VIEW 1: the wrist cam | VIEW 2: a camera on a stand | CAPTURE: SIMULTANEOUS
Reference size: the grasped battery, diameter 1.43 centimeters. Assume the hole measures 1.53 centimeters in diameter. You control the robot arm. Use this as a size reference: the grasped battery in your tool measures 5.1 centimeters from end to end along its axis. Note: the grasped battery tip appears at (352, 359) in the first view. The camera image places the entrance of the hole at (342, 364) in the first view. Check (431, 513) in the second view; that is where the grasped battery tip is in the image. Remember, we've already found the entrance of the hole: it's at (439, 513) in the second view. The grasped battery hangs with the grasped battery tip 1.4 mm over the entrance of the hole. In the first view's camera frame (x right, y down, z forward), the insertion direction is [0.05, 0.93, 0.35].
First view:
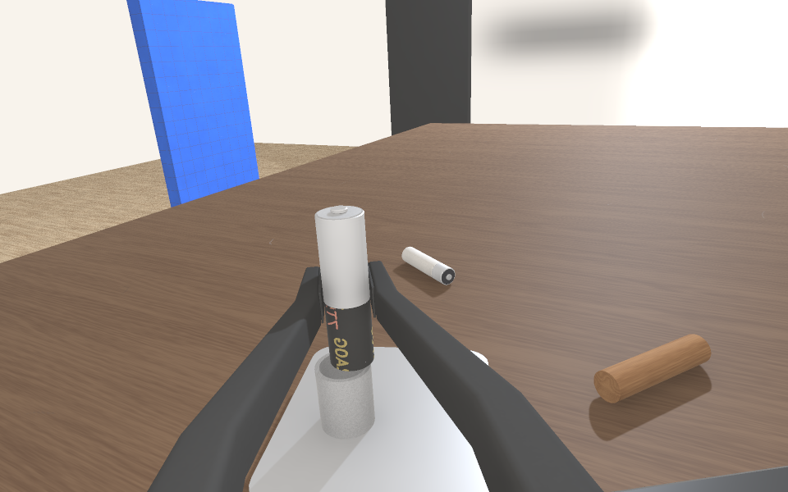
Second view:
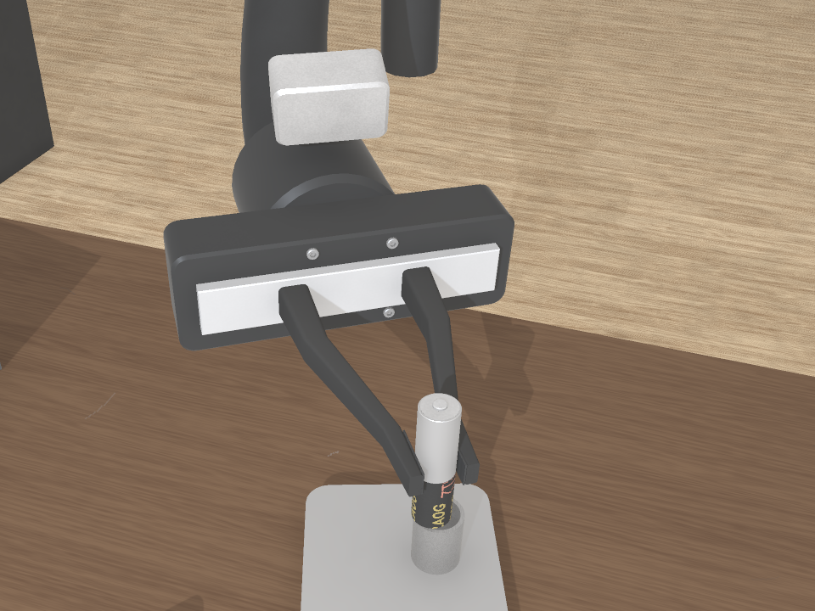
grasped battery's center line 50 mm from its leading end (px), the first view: (339, 211)
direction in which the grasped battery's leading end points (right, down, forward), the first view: [0.05, 0.93, 0.35]
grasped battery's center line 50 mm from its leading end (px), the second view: (439, 406)
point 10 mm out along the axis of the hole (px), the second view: (440, 493)
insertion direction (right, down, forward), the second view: [-0.04, 0.82, 0.57]
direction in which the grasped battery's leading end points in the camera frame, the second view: [-0.04, 0.82, 0.57]
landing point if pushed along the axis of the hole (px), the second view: (431, 516)
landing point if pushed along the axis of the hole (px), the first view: (352, 362)
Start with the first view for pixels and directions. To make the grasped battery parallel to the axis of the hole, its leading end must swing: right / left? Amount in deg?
0°
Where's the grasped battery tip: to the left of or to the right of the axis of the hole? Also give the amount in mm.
right, 3 mm
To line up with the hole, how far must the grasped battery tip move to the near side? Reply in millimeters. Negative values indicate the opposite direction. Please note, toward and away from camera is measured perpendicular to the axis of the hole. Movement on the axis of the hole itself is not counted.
+1
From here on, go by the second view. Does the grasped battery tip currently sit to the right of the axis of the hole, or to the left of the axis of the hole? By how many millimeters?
left, 3 mm
